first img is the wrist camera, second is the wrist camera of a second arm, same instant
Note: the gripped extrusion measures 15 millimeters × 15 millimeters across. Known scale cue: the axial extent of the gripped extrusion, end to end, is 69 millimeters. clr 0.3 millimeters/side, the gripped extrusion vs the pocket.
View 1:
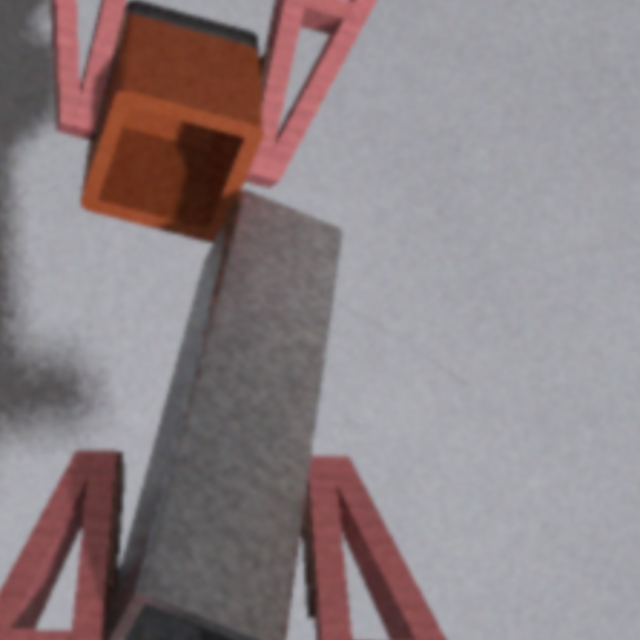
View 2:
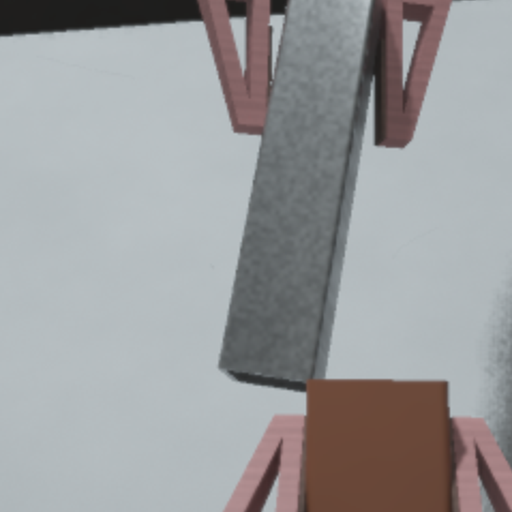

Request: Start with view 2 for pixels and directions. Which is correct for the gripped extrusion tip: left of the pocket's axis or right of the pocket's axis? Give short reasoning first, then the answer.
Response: Leading end at (271, 382), pocket at (377, 387)
Gap along the axis ≈ 1.5 mm
Pushed straight in, it lands at (271, 391)
Its miss has a component of 106.2 px left
Scale that way ≈ 6.55 px/mm
Offset = 106.2 / 6.55 = 16.2 mm
=> left
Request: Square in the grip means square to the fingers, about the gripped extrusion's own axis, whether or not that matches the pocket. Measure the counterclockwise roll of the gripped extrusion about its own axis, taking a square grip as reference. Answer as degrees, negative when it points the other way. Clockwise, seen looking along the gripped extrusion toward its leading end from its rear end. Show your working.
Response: Across its leading end, its midline runs from (225, 374) to (318, 389)
Square in the fingers, that would run from (225, 372) to (316, 391)
So it's rolled about 21° clockwise
=> -21
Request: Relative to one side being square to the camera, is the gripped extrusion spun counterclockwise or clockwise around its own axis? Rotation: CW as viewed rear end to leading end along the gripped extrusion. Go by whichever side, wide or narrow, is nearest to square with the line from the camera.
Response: clockwise
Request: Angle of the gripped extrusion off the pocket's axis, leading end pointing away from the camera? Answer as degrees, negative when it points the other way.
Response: -1
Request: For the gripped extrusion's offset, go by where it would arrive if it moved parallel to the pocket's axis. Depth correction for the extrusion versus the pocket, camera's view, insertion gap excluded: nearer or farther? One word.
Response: nearer
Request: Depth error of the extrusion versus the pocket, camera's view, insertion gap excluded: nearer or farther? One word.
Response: farther
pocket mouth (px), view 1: (169, 169)
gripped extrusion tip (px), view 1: (271, 249)
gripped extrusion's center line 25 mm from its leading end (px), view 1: (246, 368)
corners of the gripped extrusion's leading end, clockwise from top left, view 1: (240, 186), (345, 230), (301, 309), (200, 268)
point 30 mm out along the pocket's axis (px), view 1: (162, 314)
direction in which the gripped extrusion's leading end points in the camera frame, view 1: [0.23, -0.51, 0.83]
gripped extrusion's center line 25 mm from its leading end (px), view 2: (297, 230)
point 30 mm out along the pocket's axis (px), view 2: (376, 194)
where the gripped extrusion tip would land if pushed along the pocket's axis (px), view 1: (271, 243)
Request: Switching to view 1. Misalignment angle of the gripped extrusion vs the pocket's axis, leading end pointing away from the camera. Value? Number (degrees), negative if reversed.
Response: +1
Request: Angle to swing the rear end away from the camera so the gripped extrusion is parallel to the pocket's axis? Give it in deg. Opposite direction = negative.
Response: +1
